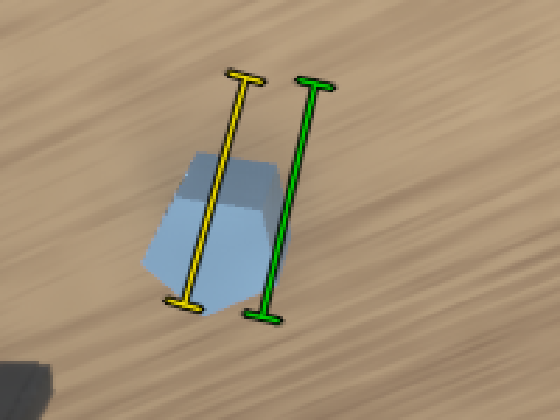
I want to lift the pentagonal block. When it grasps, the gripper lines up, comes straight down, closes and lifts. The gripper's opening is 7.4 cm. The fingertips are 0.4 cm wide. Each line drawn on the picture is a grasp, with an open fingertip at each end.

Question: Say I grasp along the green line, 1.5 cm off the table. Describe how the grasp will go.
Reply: A finger catches its edge, and pushes it aside.
